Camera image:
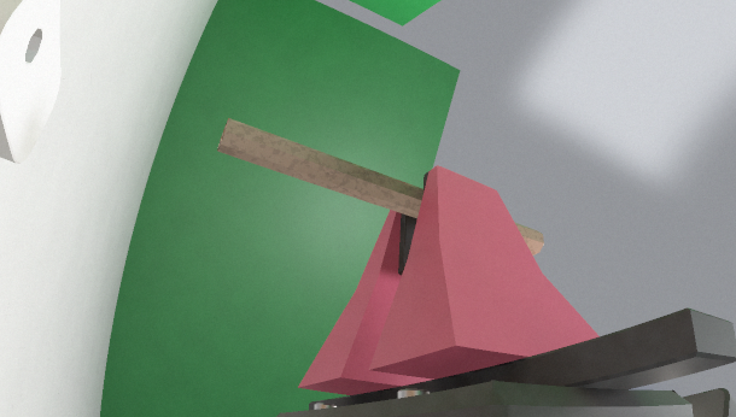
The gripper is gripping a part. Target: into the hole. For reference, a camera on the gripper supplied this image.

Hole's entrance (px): [35, 46]
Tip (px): [222, 134]
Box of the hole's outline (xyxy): [26, 29, 43, 64]
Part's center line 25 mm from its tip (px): [334, 173]
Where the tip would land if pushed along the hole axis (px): [35, 67]
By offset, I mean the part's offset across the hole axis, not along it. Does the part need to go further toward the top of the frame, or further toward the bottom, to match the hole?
Further toward the top
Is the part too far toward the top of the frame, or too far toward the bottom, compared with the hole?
Too far toward the bottom
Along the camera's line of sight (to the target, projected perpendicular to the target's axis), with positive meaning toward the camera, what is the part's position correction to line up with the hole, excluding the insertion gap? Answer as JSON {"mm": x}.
{"mm": 4}
